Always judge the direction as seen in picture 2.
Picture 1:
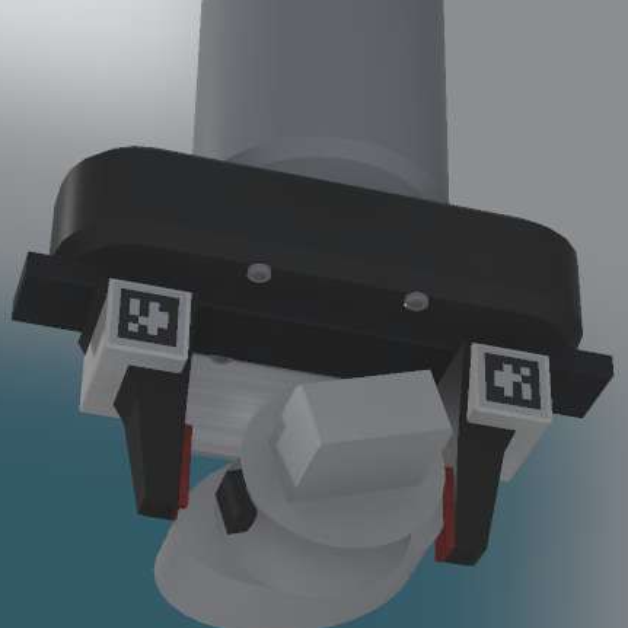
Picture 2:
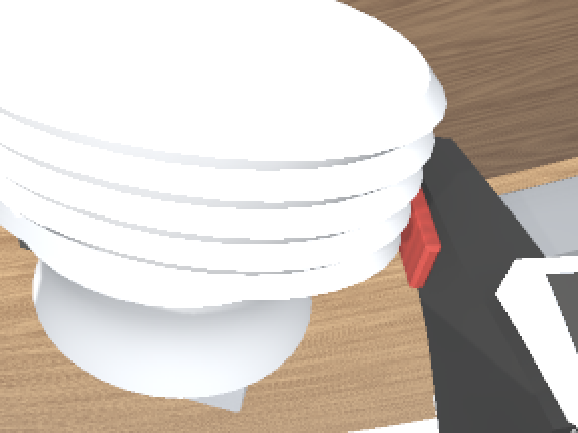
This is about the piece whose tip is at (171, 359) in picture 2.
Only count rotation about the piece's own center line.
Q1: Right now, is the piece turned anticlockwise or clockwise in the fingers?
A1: Clockwise
